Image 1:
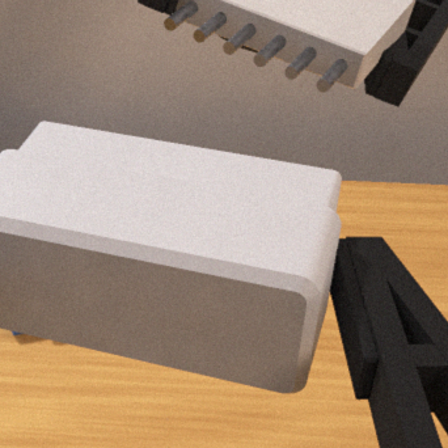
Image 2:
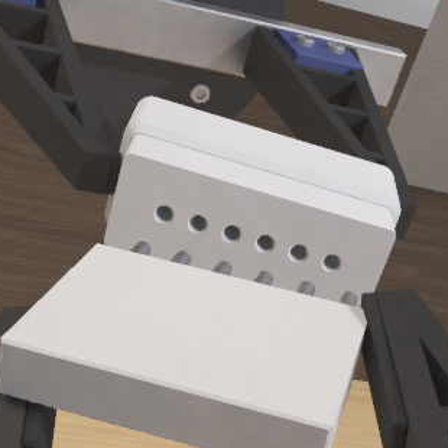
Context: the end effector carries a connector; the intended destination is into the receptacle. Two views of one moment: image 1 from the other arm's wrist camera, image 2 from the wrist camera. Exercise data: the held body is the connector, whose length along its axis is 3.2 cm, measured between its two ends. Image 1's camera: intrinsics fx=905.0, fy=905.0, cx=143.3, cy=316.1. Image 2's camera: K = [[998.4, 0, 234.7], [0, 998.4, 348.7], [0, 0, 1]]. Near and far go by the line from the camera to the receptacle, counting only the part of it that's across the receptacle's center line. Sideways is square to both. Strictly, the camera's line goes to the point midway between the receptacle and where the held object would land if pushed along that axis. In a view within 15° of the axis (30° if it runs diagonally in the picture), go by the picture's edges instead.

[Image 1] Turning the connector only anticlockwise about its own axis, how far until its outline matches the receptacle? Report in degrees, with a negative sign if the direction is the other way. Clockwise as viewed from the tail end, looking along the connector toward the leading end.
-8

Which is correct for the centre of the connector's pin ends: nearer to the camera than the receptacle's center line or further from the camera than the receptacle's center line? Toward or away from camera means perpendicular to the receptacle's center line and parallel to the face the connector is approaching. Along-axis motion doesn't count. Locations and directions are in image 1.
nearer

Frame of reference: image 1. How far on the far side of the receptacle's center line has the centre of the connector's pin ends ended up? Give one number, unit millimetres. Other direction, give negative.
-7.3

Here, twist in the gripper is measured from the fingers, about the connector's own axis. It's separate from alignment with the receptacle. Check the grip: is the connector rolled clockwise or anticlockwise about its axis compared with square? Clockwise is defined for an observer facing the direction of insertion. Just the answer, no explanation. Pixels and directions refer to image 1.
clockwise

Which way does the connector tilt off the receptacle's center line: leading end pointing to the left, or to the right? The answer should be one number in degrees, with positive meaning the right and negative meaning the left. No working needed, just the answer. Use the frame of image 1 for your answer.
-11

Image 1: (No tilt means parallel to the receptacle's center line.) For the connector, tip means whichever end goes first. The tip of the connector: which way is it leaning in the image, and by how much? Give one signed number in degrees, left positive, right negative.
11°

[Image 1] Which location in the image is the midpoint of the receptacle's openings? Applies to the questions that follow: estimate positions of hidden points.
[182, 193]

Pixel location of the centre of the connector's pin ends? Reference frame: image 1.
[244, 54]

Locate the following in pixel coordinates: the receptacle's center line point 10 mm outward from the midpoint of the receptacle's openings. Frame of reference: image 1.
[203, 154]

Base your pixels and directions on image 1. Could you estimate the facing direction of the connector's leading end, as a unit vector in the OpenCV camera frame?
[-0.50, 0.58, -0.65]

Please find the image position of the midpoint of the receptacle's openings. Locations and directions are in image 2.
[248, 238]

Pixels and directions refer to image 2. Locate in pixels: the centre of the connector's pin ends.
[244, 273]

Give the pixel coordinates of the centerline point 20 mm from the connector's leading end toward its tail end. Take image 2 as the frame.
[195, 350]

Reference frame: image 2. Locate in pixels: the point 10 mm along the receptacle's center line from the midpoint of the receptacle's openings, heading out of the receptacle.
[245, 268]

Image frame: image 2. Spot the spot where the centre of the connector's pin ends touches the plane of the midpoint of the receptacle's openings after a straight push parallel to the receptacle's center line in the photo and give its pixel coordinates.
[253, 191]

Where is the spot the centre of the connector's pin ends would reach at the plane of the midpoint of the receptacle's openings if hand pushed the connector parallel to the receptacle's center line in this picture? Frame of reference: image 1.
[194, 147]

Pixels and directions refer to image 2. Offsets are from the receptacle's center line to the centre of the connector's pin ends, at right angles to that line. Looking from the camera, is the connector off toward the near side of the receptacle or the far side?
Near side
